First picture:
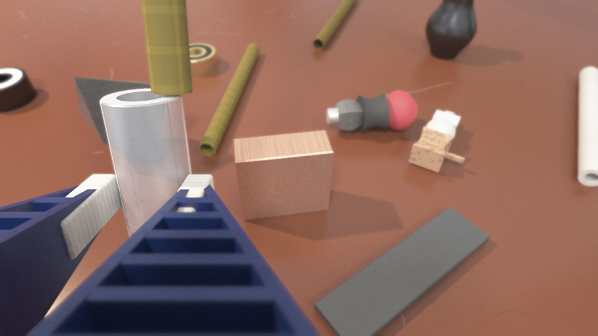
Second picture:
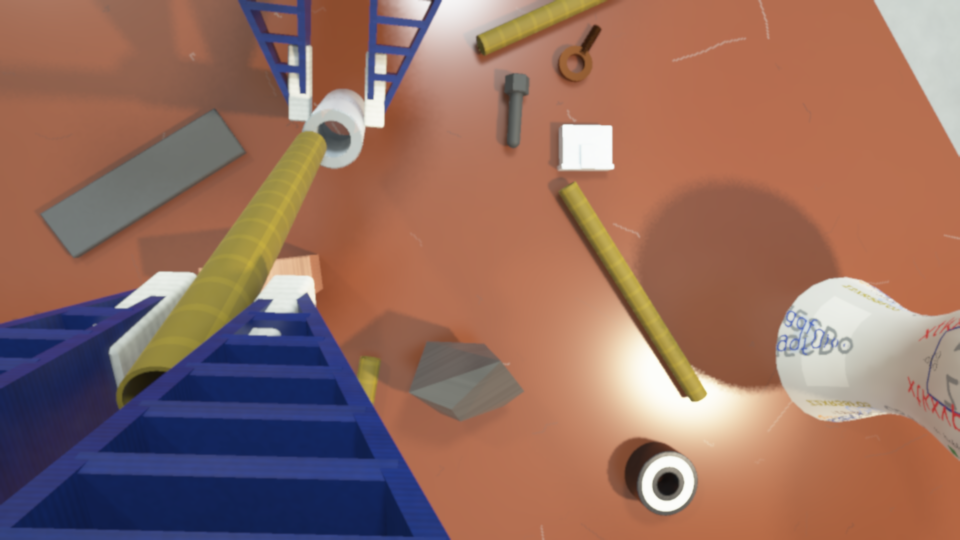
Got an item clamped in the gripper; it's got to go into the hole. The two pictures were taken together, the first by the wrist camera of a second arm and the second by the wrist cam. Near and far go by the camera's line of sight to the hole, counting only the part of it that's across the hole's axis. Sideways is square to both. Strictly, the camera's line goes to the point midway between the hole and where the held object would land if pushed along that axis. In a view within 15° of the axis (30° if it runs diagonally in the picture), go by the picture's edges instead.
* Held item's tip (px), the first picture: [172, 91]
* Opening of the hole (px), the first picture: [141, 95]
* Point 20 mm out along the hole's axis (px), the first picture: [126, 3]
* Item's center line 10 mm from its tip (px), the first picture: [168, 48]
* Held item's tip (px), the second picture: [310, 146]
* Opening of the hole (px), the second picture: [332, 139]
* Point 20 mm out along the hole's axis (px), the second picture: [326, 151]
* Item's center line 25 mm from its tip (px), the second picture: [297, 168]
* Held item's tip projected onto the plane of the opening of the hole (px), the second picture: [310, 146]
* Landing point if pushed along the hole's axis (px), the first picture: [172, 93]

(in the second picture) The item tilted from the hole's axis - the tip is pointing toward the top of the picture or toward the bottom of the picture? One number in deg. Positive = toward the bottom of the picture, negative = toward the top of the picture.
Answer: -3

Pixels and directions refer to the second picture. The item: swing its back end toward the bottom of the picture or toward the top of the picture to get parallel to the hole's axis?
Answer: Up

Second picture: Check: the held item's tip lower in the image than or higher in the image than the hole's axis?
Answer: Lower

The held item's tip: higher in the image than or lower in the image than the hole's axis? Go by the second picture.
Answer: Lower

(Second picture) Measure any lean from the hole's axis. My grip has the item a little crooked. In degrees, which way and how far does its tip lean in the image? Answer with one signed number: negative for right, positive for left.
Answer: -2°

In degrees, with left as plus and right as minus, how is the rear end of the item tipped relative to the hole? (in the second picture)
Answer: +2°

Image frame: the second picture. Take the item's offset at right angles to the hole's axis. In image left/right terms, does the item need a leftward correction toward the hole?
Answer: No

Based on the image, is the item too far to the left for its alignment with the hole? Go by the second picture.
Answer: Yes

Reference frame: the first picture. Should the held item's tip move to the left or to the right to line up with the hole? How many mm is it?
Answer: Left, 7.0 mm
